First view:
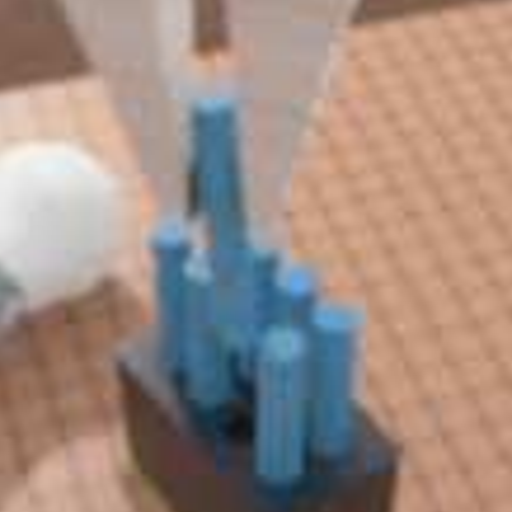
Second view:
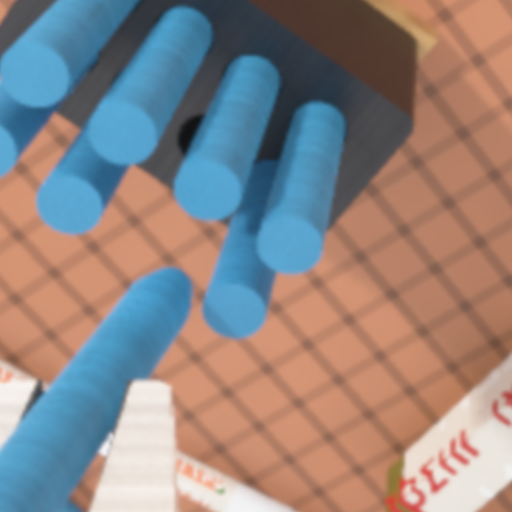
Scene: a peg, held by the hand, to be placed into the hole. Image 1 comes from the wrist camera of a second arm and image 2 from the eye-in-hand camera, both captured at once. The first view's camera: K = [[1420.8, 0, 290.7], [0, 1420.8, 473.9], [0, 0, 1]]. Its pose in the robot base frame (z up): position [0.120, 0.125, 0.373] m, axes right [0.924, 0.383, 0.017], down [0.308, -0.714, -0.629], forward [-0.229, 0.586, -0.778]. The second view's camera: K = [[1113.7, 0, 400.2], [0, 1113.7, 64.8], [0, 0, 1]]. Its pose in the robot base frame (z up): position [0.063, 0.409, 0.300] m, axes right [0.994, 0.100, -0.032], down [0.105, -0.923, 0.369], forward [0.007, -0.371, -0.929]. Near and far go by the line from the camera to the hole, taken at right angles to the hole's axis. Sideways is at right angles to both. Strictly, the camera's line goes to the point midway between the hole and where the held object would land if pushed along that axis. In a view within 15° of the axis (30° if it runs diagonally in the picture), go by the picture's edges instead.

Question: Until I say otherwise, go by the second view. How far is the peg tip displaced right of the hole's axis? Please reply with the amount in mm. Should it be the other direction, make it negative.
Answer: 4.1
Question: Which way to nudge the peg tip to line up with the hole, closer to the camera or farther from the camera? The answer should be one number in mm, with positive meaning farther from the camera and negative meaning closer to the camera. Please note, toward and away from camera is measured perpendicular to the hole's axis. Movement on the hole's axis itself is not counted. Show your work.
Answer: The second view: tip at (172, 286), hole at (206, 141)
The first view: tip at (239, 341), hole at (244, 426)
Let g be the gap along the axis, d the offset away from the second view's camera, and s the offset to the right in the second view
s ≈ 4.1 mm
In the second view it looks 21.6 mm out along the axis: 0.47 g + 0.88 d - 0.02 s = 21.6
In the first view it looks 17.8 mm out along the axis: 0.65 g - 0.56 d - 0.51 s = 17.8
Solving: g = 35.5 mm, d = 5.7 mm
So: -5.7
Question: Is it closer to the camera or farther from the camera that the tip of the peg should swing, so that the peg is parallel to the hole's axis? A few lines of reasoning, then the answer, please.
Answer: Tip at (172, 286)
30 mm back along its center line: (88, 399)
If it were straight, that would be at (117, 421)
The difference has a component of 8.9 px closer to the camera
At about 6.52 px/mm, that's 8.9 / 6.52 = 1.4 mm
Its tail end leans asin(1.4 / 30) = 3° that way, so its tip points farther from the camera
So: closer
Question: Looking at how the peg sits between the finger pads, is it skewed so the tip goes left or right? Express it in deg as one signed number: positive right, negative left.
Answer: 8
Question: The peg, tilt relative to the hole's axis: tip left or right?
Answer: right
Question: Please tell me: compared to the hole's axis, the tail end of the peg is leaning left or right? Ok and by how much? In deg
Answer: left, 8 deg
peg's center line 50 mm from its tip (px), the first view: (215, 126)
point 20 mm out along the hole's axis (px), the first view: (244, 366)
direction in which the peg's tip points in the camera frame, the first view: [0.06, 0.72, 0.69]
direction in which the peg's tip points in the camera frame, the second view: [0.14, -0.27, 0.95]
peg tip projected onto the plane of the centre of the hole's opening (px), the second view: (216, 176)
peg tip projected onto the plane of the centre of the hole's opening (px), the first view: (241, 449)
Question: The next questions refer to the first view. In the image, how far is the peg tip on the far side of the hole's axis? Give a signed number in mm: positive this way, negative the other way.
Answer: -7.0
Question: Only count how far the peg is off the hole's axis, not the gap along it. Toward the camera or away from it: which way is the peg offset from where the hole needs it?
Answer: Toward
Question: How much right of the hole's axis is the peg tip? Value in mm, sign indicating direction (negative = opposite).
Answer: -0.9
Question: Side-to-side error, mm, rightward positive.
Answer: -0.9 mm
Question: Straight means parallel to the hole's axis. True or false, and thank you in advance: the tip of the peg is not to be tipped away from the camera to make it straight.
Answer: False
